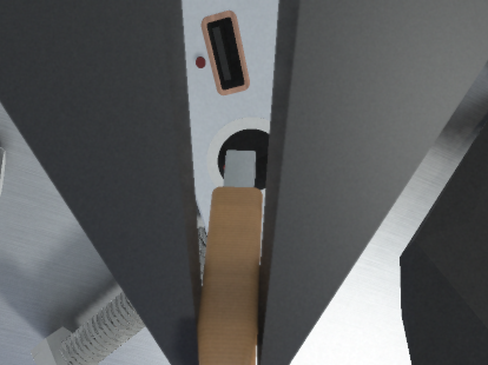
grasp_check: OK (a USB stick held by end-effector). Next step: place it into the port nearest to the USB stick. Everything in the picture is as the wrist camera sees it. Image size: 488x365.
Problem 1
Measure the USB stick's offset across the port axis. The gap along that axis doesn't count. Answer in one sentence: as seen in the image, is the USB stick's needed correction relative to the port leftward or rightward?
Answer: Its needed correction is leftward.

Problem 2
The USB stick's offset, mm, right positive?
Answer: 2 mm

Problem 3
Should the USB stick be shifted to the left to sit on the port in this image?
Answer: Yes

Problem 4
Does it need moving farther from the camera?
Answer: No.

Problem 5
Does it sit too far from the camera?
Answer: Yes.

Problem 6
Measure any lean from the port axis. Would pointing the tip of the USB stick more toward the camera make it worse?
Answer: Yes

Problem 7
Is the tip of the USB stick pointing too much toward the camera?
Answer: Yes

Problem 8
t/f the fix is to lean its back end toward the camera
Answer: true

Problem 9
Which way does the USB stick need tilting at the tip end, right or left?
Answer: Left

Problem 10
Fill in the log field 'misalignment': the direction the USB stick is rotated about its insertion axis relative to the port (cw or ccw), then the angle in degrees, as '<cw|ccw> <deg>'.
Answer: cw 13.8

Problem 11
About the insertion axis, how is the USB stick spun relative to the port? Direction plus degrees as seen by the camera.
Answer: CW 13.8°
